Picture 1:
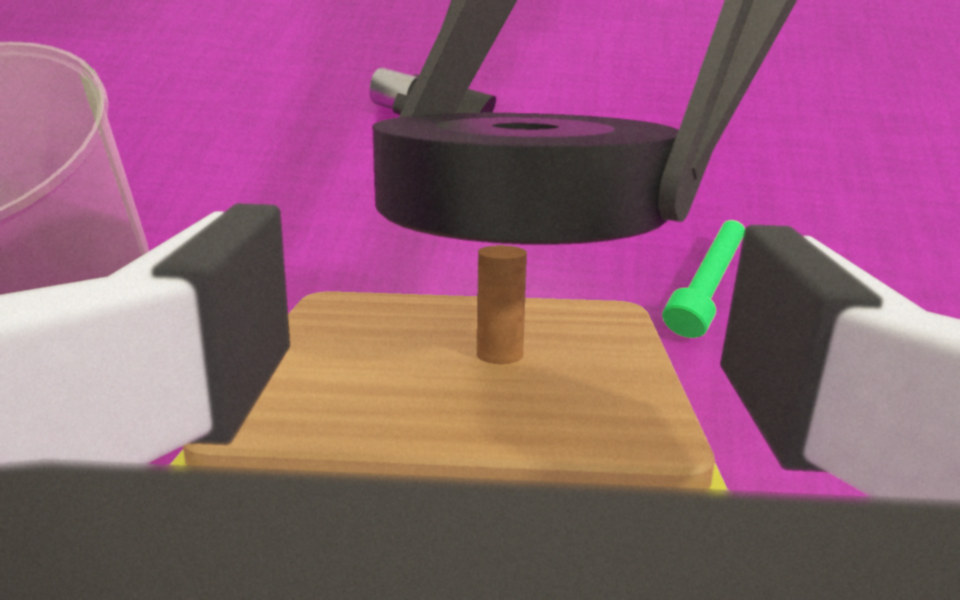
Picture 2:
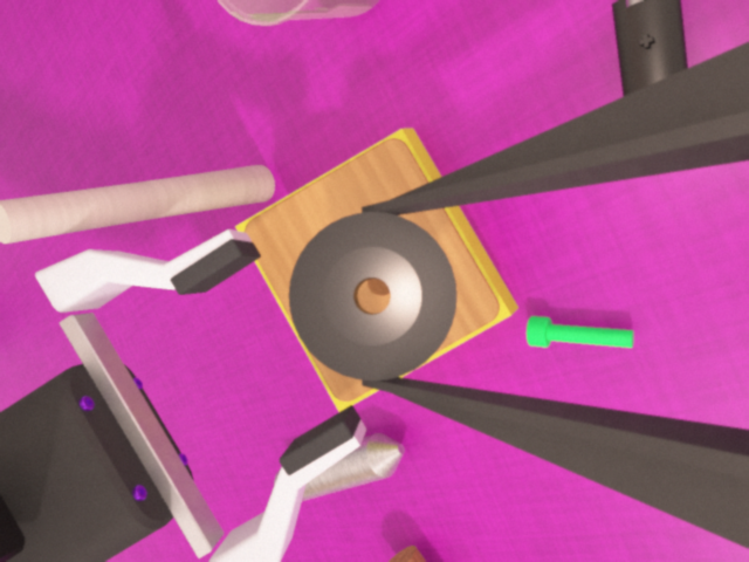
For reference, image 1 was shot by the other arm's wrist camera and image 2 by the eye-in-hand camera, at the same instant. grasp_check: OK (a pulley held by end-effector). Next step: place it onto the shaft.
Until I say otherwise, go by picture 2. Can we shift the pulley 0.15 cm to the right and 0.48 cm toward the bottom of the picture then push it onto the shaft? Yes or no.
No. That move goes the wrong way. Move the pulley 0.15 cm to the right and 0.48 cm toward the top of the picture. Then guide it straight on.
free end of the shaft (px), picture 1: (502, 251)
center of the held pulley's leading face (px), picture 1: (522, 208)
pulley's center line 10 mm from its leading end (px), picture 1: (524, 150)
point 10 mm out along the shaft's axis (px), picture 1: (503, 198)
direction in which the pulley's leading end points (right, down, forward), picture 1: [-0.01, 0.94, 0.33]
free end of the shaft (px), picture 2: (380, 282)
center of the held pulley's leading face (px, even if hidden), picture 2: (374, 295)
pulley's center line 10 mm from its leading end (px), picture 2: (372, 295)
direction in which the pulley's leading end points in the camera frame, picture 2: [0.06, 0.03, 1.00]
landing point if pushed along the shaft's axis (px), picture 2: (376, 295)
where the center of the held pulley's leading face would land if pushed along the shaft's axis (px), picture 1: (520, 257)
